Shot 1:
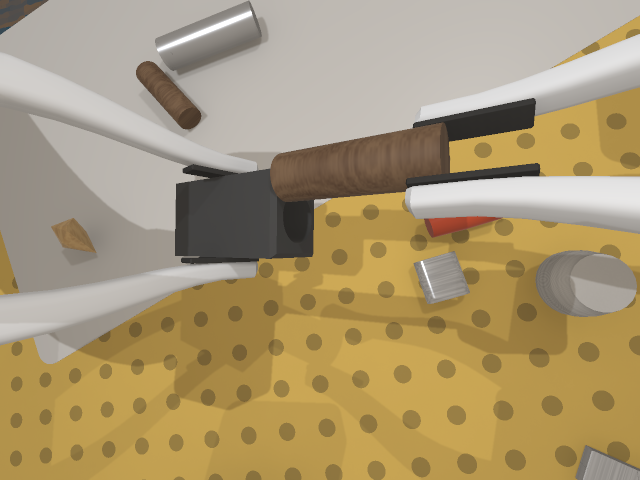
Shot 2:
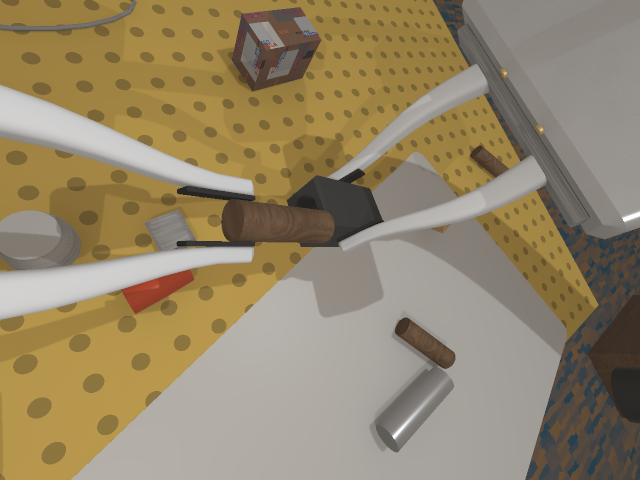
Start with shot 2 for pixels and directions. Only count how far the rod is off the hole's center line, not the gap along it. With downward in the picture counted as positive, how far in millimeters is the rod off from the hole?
+8.2 mm
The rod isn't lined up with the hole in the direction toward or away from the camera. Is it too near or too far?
Too near
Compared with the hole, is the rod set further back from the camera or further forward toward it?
Further forward
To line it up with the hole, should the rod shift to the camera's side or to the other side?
the other side
